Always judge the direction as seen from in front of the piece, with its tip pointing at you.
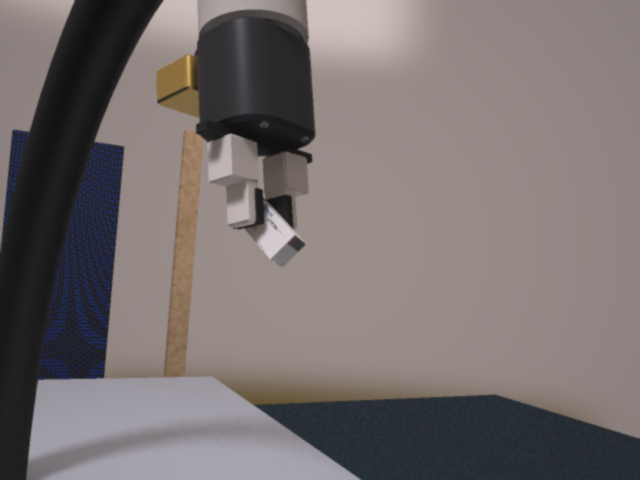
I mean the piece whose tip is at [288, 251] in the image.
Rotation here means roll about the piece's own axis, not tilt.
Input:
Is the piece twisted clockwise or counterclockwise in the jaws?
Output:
Clockwise
